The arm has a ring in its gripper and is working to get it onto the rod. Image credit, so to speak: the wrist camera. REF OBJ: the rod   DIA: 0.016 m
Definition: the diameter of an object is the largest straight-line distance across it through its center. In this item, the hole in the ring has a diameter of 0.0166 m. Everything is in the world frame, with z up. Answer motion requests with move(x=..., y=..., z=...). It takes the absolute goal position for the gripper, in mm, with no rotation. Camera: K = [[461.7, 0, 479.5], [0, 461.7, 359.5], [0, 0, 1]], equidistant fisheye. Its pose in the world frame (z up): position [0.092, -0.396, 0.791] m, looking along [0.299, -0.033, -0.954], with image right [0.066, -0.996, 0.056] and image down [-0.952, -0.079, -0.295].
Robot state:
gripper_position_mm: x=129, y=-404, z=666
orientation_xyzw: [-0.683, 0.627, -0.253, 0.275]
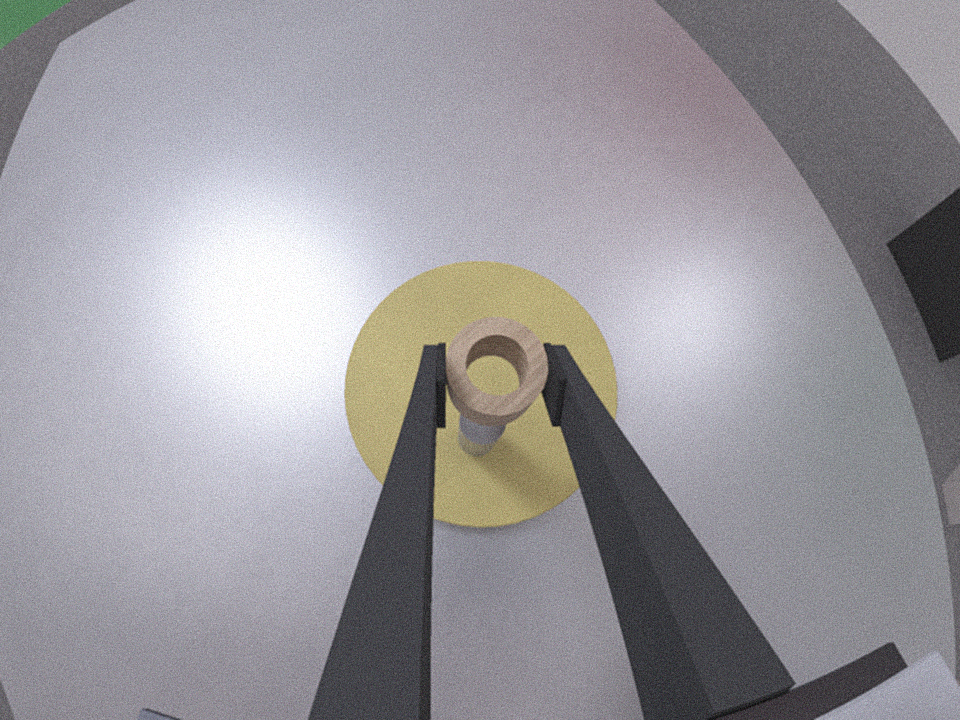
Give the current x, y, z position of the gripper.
x=129, y=-404, z=666
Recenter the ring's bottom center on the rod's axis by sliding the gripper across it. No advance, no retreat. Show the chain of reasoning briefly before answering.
Now at x=129, y=-404, z=666
Move by x=-8, y=1, z=0
x: 129 - 8 = 121
y: -404 + 1 = -403
z: 666 + 0 = 666
Answer: move(x=121, y=-403, z=666)
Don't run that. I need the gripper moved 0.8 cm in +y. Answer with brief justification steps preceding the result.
Now at x=129, y=-404, z=666
Move by x=0, y=8, z=0
x: 129 + 0 = 129
y: -404 + 8 = -396
z: 666 + 0 = 666
Answer: move(x=129, y=-396, z=666)
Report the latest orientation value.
[-0.683, 0.627, -0.253, 0.275]
